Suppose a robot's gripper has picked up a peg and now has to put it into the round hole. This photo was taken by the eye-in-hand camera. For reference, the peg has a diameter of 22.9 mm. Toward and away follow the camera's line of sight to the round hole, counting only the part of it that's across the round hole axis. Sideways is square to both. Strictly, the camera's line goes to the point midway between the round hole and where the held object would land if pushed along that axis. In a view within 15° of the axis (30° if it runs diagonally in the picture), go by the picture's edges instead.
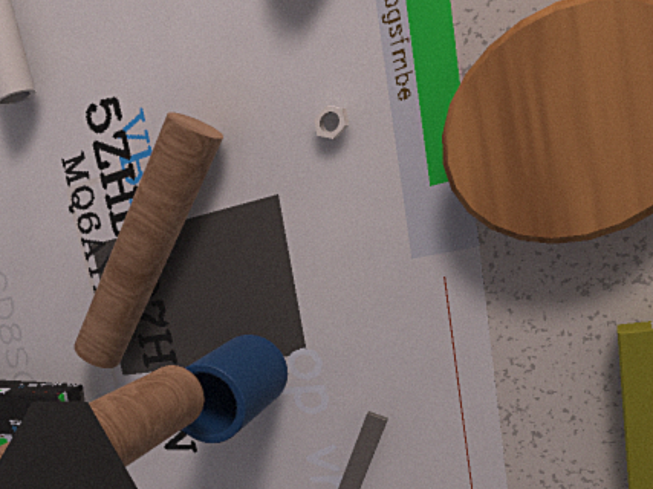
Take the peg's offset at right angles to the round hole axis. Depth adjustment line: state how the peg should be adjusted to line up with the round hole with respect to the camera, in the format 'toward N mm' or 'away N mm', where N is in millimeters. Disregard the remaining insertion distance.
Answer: toward 1.3 mm
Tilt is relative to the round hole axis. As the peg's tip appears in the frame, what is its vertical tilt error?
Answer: Tip tilted down
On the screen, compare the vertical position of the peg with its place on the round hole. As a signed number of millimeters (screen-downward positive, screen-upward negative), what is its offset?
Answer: -9.0 mm
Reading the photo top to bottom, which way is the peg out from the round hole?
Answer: Toward the top
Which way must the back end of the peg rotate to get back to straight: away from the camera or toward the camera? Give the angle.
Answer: Away from the camera, 4°
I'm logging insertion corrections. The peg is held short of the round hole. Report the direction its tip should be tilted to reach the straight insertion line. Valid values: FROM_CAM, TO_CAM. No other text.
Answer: TO_CAM
